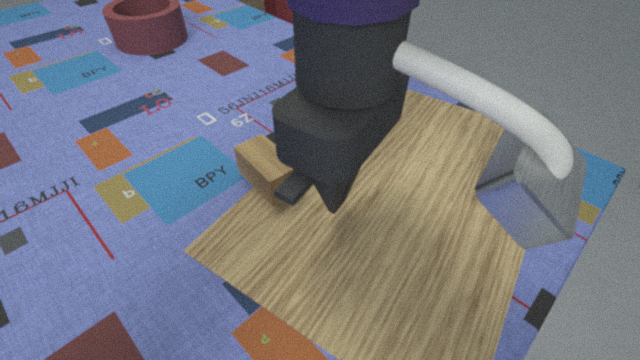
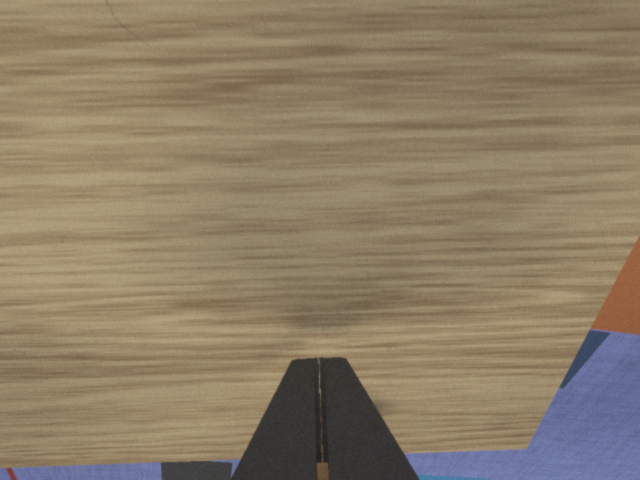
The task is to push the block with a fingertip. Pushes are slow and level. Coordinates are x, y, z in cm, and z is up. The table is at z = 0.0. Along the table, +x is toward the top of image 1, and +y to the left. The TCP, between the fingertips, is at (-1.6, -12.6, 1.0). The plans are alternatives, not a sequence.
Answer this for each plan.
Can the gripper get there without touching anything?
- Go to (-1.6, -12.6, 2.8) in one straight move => Yes
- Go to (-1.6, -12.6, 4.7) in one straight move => Yes
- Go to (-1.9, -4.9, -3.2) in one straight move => No
